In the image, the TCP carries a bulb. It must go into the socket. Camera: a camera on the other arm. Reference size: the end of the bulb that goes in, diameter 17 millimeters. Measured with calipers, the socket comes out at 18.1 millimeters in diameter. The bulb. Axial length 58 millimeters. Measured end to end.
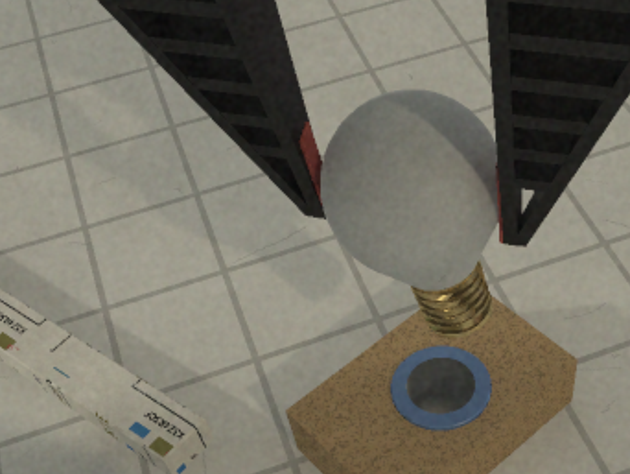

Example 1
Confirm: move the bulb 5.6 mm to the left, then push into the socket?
No. Tilt the bulb's upper end 13 degrees to the right and 4 degrees toward the viewer, pivoting on its leading end. Then make that move, and slide it straight in.
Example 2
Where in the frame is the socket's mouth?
(440, 385)
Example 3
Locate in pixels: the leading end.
(459, 312)
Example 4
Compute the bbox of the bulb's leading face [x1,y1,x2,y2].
[428, 288, 491, 337]
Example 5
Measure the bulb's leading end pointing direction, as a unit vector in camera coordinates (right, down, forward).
[0.27, 0.58, 0.77]
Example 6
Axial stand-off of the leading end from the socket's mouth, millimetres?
28.8 mm
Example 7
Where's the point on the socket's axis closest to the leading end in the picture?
(436, 314)
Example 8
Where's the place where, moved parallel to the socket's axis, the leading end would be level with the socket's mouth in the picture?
(462, 383)
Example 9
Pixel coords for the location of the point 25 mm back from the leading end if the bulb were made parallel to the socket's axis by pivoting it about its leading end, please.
(456, 237)
